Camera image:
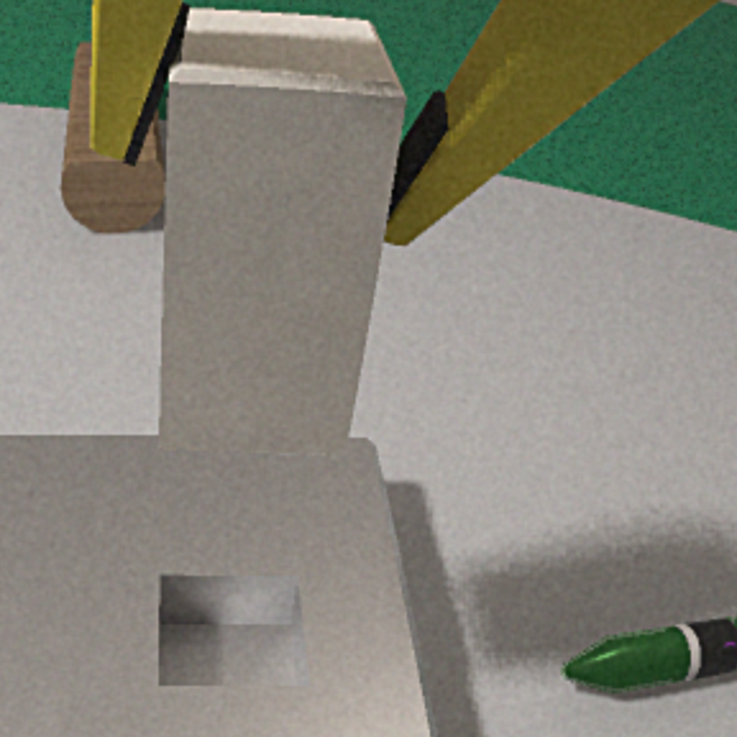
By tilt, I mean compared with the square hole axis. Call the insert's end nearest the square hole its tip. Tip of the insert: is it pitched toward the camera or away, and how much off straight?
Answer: Away, 2°

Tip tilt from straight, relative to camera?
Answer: 2° away from the camera.

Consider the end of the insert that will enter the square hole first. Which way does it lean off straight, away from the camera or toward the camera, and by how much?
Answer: Away from the camera, 2°

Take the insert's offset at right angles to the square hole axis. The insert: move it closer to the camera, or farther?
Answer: Farther
